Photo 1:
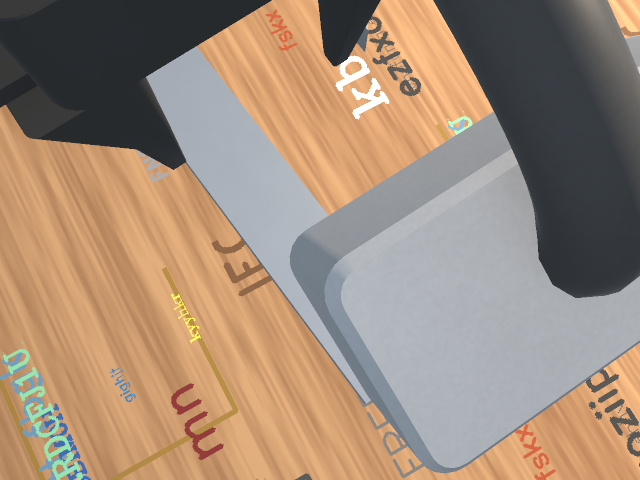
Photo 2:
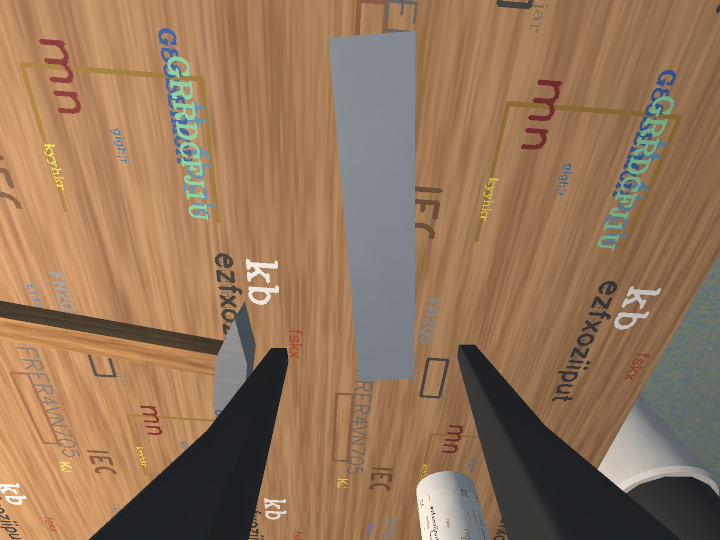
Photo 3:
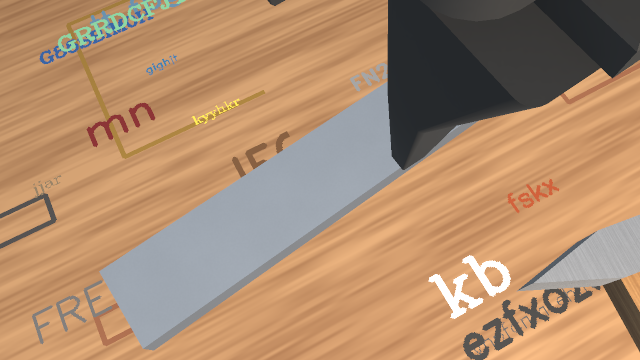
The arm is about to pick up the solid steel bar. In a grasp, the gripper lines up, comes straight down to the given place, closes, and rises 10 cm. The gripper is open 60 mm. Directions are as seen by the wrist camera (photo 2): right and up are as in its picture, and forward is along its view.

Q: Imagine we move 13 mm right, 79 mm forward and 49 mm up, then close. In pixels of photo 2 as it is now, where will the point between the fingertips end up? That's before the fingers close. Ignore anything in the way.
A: (391, 235)

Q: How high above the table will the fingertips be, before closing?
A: 7 mm

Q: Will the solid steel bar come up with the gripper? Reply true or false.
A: true
